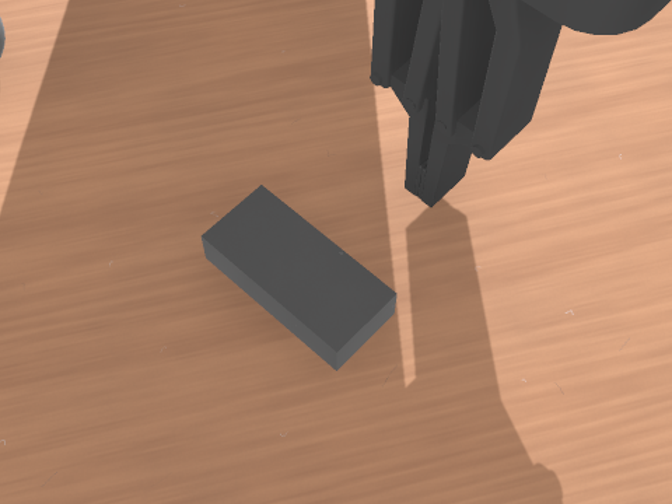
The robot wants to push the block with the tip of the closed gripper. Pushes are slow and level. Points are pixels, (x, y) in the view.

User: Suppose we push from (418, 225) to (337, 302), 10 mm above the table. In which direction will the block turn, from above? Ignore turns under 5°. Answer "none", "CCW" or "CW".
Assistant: CW
